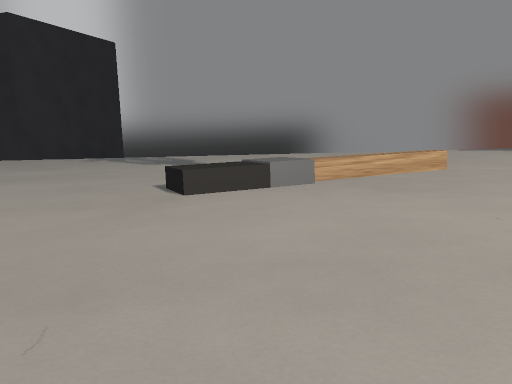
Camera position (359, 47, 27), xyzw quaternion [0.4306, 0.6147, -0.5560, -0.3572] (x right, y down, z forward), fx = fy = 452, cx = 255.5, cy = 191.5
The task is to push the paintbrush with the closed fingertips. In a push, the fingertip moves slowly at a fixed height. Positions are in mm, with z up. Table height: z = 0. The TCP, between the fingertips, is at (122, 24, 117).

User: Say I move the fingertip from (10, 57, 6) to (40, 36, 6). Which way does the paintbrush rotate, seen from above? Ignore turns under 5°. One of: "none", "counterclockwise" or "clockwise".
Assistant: none
